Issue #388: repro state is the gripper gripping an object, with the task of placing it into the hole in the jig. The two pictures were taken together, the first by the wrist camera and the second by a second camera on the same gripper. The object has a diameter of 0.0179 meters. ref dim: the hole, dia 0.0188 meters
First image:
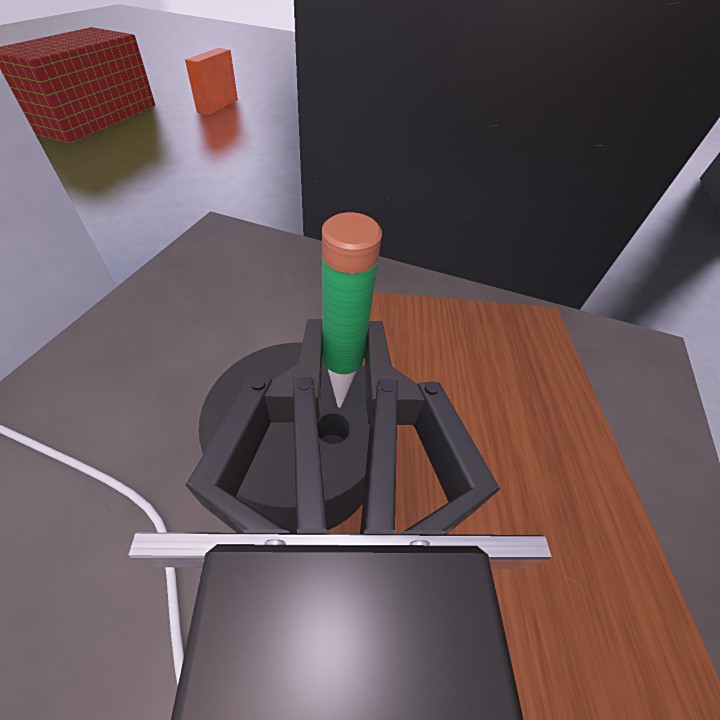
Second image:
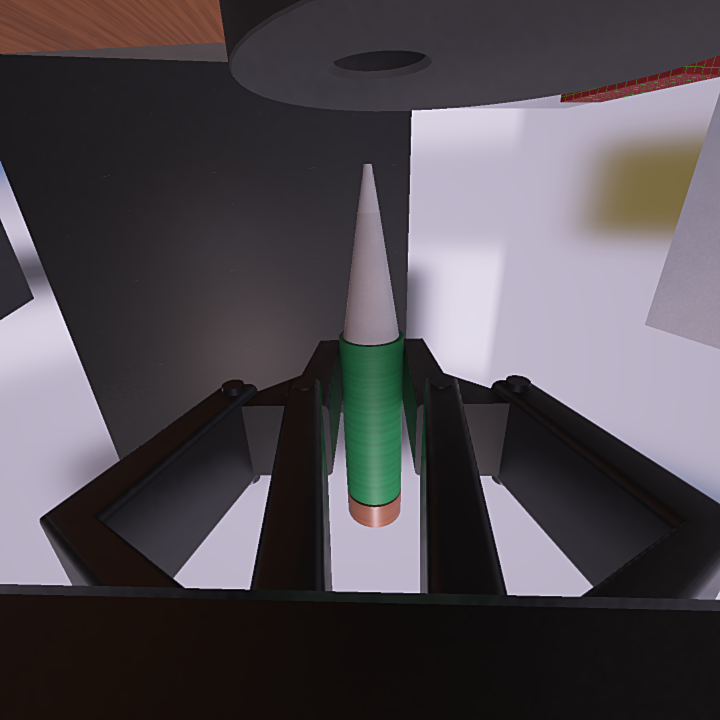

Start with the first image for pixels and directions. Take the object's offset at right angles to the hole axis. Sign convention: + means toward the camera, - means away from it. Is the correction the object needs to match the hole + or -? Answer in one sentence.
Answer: The correction is +.
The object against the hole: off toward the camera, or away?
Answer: away
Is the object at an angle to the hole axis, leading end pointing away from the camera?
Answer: yes
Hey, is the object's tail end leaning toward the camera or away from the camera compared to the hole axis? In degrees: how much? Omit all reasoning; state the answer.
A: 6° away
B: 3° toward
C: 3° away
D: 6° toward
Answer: B
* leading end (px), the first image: [339, 405]
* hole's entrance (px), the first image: [333, 426]
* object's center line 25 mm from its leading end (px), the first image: [341, 379]
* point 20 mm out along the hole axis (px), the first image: [334, 407]
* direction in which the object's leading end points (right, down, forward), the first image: [-0.05, 0.60, 0.80]
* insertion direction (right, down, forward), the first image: [-0.05, 0.64, 0.77]
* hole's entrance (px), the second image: [379, 66]
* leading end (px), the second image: [367, 164]
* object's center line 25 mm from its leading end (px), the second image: [369, 272]
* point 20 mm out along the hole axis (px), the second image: [379, 175]
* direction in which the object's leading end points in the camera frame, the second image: [-0.04, -0.92, -0.39]
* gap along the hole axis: 1.76 cm
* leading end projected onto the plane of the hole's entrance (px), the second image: [365, 70]
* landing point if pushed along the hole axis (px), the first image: [338, 422]
